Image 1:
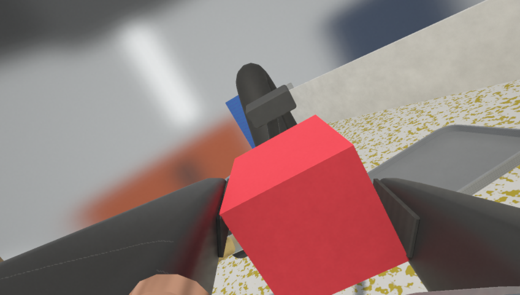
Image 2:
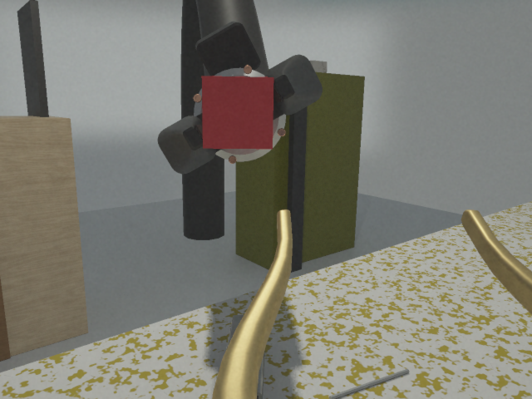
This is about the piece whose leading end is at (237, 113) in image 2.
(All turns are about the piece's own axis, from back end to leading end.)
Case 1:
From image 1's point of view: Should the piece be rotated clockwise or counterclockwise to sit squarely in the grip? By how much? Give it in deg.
Clockwise, 30°

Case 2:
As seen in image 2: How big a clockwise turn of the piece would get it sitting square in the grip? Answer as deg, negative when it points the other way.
-30

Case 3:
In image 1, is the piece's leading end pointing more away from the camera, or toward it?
Away

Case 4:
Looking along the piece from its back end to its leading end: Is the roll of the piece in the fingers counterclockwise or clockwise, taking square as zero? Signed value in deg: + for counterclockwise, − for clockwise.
+30
